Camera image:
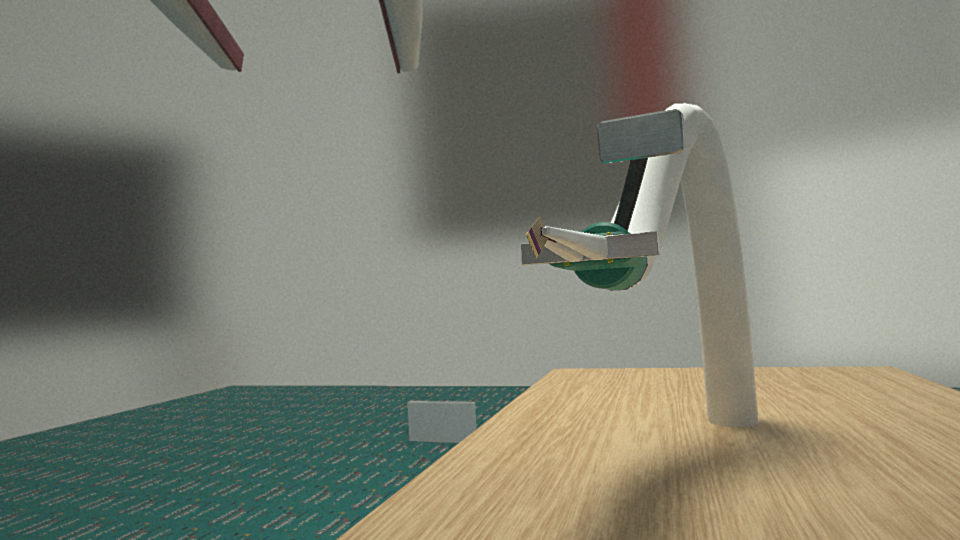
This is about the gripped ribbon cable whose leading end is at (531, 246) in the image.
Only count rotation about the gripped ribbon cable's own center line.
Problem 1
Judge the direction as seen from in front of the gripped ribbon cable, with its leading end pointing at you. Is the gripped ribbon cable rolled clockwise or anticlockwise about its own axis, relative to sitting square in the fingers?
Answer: Anticlockwise
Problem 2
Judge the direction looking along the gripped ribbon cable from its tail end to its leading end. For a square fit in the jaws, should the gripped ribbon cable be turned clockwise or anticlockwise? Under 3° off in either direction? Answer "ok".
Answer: Anticlockwise
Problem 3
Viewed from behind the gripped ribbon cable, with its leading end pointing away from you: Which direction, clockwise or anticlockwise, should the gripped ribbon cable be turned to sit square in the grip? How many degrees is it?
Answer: 10° anticlockwise
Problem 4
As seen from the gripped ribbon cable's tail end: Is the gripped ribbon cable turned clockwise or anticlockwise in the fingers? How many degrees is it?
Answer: 10° clockwise
